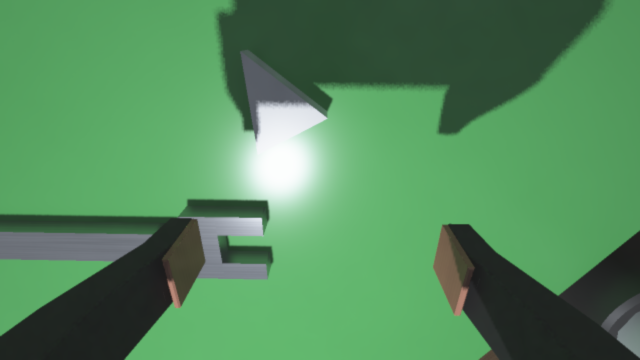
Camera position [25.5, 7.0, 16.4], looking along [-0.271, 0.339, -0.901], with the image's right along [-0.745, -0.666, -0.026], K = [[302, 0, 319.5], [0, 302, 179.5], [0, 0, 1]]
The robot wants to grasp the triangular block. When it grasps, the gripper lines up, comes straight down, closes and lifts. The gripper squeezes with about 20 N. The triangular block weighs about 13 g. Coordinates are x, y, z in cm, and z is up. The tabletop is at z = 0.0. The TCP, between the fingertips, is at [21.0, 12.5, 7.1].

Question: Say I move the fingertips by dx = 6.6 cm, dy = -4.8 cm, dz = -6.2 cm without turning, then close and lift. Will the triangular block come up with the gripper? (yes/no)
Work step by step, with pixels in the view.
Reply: Open fingertips: [187, 12] and [383, 13]
Their height above the table: 0.9 cm
Way in: clear.
Between the pads: nothing. They close 0.6 cm to the side of it.
Answer: no
